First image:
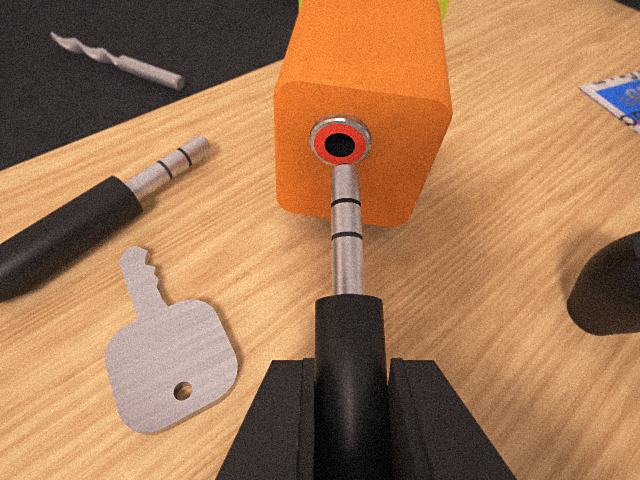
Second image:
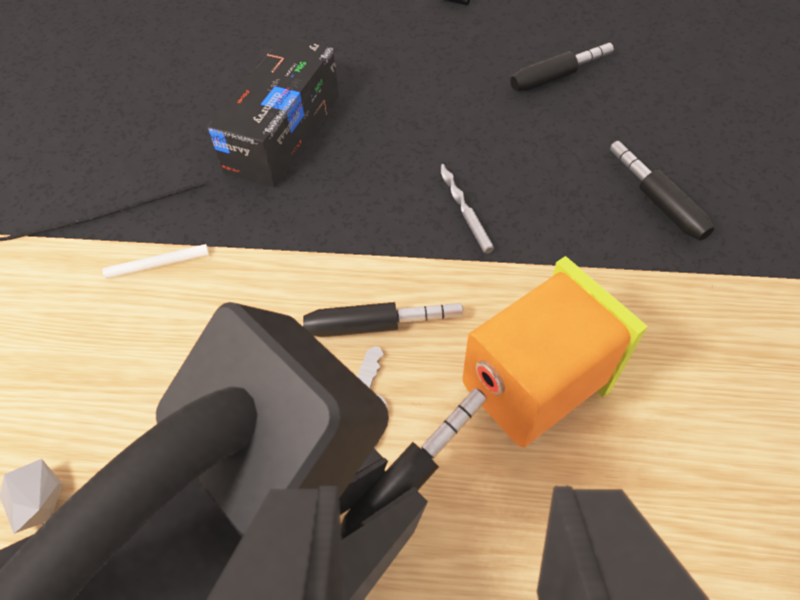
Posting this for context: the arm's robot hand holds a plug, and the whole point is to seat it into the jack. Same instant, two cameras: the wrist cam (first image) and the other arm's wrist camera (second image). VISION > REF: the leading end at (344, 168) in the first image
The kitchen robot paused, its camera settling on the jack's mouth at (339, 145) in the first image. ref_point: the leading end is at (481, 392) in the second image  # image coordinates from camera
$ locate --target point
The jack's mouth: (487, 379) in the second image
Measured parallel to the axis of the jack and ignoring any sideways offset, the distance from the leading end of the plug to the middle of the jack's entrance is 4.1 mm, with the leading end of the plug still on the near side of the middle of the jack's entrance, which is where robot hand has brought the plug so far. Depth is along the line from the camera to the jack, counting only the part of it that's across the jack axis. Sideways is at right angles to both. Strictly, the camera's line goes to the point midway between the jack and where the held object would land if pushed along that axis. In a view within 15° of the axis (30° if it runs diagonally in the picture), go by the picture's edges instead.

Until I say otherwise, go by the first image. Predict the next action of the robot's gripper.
Swing the plug's back end 7 degrees left and 13 degrees toward the camera, pivoting on its leading end. Move the plug 1.8 mm left and 2.8 mm toward the camera. Then guide it straight in.
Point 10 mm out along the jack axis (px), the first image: (335, 177)
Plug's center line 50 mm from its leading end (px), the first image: (351, 416)
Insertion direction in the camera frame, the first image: [0.12, -0.81, 0.58]
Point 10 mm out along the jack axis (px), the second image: (466, 394)
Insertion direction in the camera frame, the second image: [0.80, -0.50, 0.32]
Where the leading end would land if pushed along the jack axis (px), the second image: (490, 386)
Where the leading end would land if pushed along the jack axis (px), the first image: (346, 155)

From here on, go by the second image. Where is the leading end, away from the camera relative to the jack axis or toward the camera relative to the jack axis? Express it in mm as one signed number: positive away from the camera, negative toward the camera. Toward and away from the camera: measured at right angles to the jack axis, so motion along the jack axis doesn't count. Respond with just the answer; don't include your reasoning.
2.0

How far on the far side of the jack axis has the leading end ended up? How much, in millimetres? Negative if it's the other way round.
2.0
